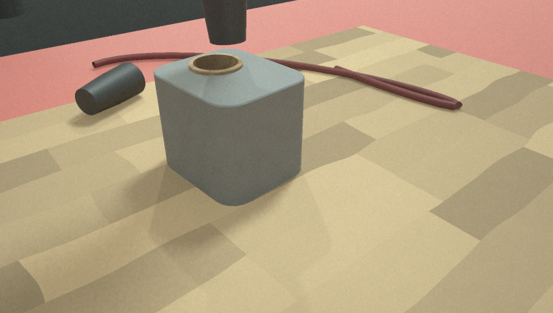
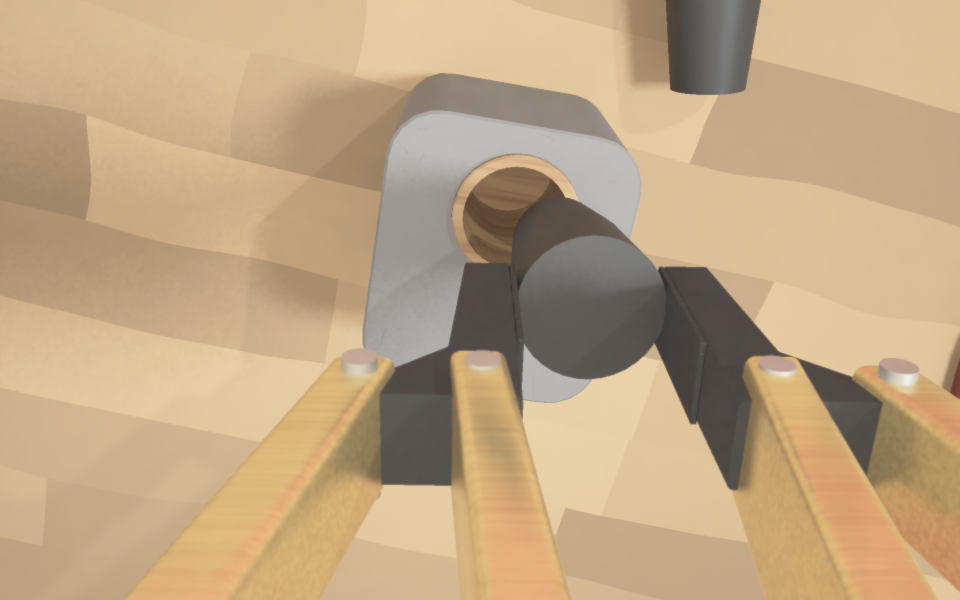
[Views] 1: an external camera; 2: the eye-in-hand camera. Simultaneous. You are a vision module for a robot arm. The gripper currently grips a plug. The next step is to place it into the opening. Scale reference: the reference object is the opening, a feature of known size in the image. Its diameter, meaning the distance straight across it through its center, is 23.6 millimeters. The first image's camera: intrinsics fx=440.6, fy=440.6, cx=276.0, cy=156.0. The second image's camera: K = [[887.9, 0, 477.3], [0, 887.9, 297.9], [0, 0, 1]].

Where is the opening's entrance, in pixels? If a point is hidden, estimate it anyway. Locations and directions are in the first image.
(215, 61)
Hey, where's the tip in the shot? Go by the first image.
(228, 40)
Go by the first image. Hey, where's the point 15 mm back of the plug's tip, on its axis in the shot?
(225, 10)
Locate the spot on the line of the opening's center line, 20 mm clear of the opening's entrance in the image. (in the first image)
(212, 23)
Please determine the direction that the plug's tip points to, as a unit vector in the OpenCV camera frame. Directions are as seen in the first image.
[0.04, 0.88, 0.47]
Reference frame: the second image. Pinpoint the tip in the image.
(557, 240)
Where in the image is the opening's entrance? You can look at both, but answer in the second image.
(516, 219)
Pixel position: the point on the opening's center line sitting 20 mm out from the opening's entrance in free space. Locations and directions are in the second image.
(520, 249)
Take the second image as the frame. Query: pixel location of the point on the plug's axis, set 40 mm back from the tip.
(585, 298)
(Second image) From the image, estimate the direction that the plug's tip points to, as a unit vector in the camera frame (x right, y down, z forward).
[-0.03, -0.30, 0.95]
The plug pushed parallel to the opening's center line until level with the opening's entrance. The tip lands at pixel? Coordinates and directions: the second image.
(553, 227)
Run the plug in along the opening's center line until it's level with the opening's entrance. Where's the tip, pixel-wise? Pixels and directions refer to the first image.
(228, 58)
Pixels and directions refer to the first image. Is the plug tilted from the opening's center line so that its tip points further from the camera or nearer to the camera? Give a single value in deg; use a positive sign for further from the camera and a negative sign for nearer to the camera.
-4
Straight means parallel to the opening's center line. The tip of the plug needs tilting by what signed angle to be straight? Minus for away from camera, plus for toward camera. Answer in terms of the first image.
-4°
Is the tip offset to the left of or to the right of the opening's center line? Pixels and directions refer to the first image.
Right
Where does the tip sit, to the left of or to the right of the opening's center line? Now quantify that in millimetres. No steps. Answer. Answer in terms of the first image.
Right, 7.1 mm
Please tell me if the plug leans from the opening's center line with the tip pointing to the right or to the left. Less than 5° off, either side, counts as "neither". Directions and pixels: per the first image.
neither
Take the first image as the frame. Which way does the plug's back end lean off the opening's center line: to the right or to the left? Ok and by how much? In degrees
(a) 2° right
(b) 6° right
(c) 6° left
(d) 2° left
d
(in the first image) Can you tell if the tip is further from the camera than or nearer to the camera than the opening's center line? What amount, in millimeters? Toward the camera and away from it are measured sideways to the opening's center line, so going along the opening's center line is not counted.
Further, 4.8 mm
